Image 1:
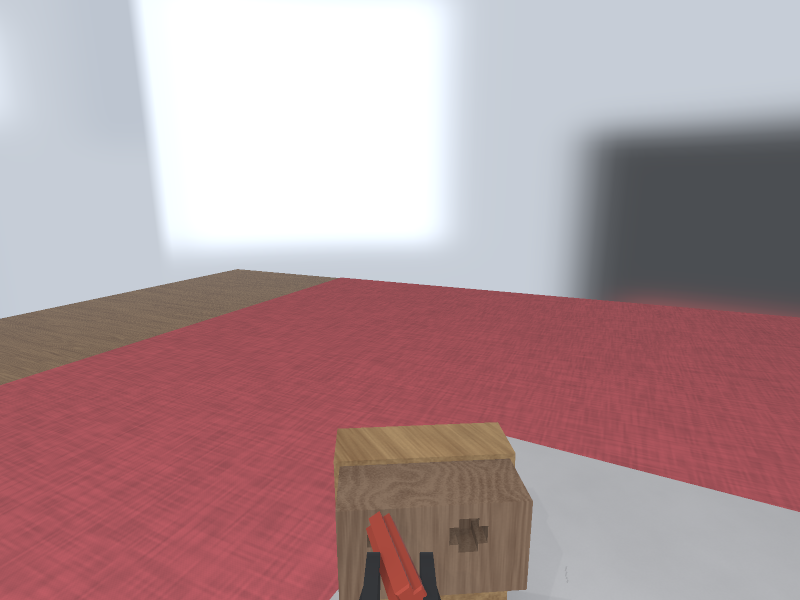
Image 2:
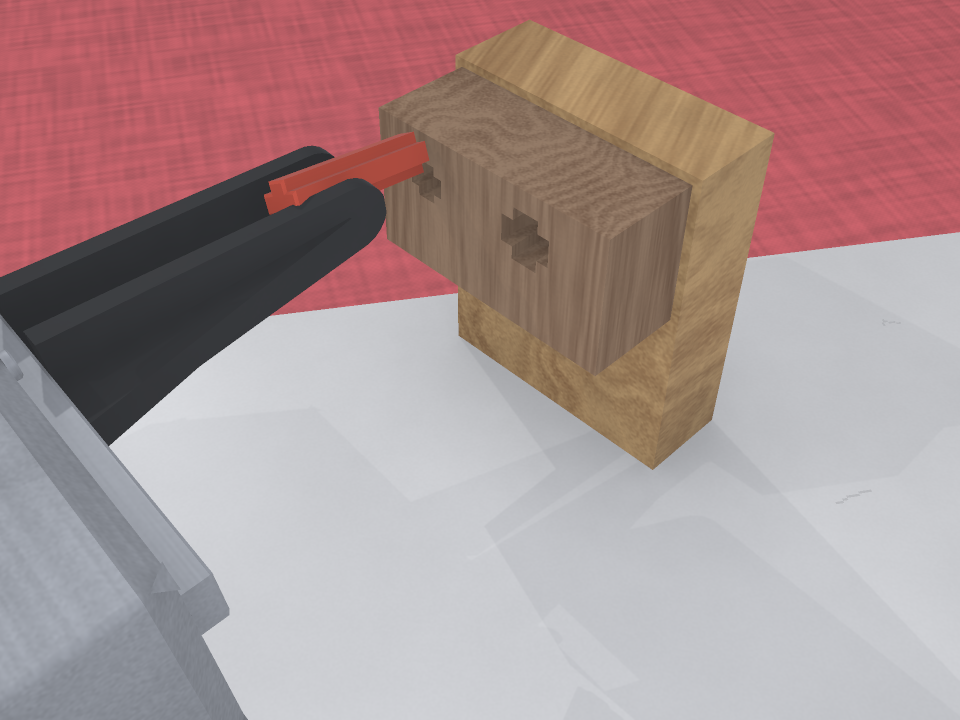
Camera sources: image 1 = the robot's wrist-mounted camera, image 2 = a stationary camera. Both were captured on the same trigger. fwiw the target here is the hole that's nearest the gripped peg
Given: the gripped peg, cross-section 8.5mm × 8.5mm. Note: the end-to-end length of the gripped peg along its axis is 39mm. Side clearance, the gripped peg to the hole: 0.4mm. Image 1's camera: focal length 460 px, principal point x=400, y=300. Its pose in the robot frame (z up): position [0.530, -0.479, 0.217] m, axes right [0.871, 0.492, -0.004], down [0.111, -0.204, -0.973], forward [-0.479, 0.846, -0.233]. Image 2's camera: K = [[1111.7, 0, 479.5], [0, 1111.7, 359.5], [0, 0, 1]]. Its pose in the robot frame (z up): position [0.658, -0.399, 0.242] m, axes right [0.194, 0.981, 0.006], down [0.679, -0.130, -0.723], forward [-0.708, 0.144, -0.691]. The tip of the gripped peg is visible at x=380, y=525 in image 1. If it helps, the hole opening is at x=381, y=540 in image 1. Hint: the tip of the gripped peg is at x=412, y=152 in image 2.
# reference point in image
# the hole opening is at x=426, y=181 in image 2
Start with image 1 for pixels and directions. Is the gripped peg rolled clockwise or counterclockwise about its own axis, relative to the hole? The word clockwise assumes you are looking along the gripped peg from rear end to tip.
counterclockwise
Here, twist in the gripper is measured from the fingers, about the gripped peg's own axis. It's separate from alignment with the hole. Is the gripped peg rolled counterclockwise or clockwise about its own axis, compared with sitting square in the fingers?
counterclockwise
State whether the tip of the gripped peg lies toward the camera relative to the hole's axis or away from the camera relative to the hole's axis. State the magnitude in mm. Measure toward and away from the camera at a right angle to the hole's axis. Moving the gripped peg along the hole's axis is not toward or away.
toward, 8.5 mm
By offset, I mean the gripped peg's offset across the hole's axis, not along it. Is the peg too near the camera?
Yes
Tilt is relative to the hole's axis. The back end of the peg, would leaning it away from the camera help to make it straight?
Yes
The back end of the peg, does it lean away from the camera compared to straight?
No
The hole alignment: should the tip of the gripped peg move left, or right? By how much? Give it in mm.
right, 0.1 mm
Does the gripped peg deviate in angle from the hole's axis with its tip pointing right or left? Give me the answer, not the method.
left
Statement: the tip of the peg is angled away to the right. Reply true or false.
false
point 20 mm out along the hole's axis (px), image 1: x=383, y=592
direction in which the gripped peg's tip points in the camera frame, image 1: [-0.23, 0.00, 0.97]
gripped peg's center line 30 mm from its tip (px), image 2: x=314, y=191
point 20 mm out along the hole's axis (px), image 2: x=354, y=220
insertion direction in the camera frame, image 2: [0.71, -0.48, 0.51]
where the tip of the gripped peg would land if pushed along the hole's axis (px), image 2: x=424, y=146
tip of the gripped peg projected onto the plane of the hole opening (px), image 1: x=379, y=518
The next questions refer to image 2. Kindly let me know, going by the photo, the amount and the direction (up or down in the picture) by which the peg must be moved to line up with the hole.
Down, 6.5 mm
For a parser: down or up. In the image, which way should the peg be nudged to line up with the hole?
down
